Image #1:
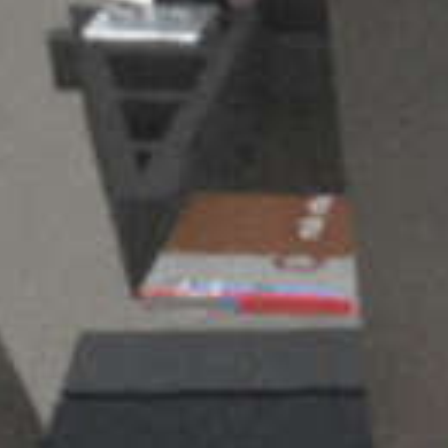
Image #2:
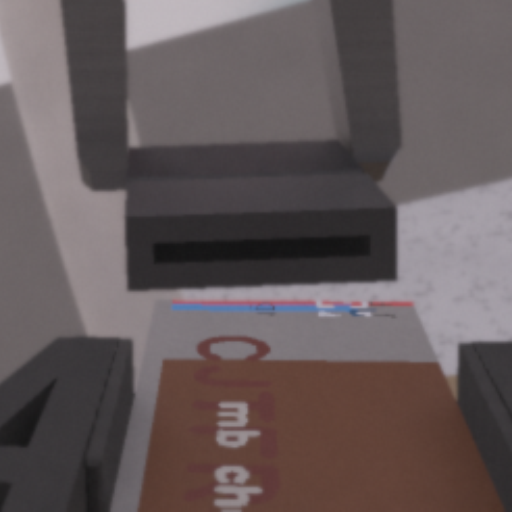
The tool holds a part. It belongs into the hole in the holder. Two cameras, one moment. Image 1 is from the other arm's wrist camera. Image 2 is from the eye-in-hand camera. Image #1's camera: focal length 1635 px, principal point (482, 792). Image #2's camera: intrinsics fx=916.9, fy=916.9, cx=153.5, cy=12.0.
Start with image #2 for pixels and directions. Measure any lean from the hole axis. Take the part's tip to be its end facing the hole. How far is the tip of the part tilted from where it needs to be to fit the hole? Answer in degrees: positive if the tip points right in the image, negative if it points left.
+5.8°
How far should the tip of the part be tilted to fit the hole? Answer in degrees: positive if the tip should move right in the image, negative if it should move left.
-5.8°
